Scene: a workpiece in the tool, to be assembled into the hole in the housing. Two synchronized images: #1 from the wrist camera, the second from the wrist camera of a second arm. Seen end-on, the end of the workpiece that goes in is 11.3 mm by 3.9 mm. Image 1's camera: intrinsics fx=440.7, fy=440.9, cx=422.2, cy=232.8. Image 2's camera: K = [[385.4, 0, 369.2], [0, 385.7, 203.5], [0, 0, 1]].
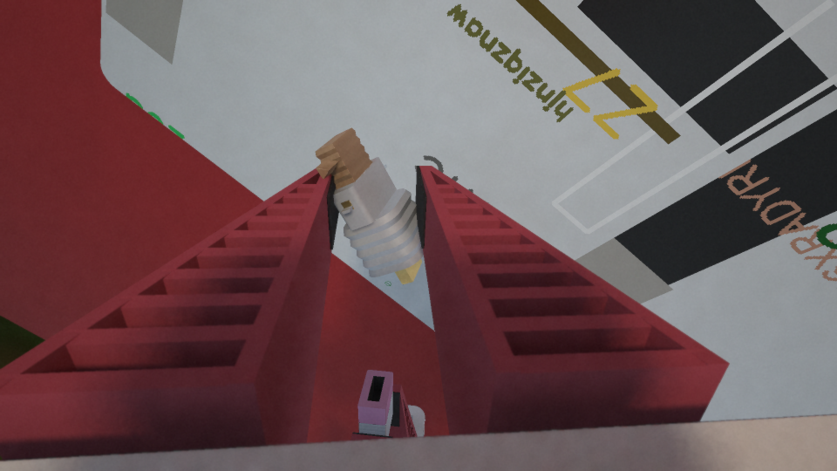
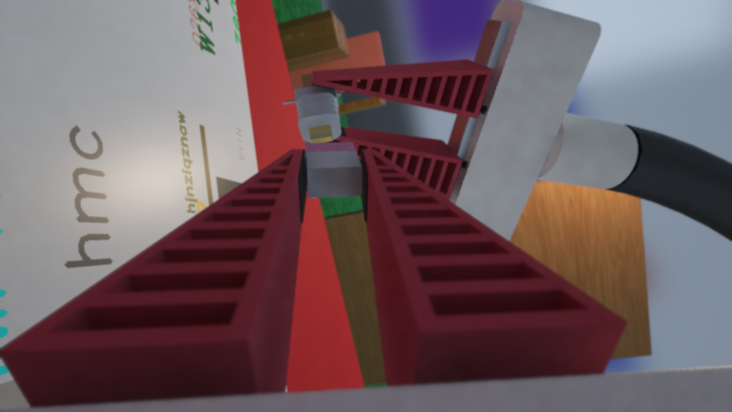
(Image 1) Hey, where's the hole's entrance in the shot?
[376, 388]

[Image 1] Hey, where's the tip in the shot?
[412, 273]

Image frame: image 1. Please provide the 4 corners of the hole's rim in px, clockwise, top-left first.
[373, 376], [384, 377], [378, 401], [367, 400]

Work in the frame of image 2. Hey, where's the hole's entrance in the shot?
[329, 155]

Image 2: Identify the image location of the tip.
[321, 140]

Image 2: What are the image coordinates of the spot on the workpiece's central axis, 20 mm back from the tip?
[318, 112]

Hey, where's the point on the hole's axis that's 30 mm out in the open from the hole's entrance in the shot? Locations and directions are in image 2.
[324, 131]

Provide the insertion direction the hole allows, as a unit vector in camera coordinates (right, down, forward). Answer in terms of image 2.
[0.17, 0.47, -0.87]

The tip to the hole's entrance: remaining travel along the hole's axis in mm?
54.1 mm

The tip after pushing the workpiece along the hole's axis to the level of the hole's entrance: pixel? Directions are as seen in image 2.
[330, 185]

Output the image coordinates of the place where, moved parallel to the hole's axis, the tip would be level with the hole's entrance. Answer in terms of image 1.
[408, 392]

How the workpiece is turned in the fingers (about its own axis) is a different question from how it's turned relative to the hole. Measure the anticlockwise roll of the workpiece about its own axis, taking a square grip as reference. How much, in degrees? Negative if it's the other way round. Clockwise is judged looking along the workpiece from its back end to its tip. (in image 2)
-23

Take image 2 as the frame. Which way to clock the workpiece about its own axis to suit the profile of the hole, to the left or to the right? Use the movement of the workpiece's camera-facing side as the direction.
Right

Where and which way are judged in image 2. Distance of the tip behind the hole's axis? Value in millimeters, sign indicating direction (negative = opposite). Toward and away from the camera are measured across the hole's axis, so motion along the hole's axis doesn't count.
12.2

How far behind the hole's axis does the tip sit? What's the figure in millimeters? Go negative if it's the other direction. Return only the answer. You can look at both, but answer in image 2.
12.2

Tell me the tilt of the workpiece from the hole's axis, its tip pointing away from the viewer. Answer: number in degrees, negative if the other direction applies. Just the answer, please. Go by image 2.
29

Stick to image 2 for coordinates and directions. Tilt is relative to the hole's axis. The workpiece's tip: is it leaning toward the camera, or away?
away
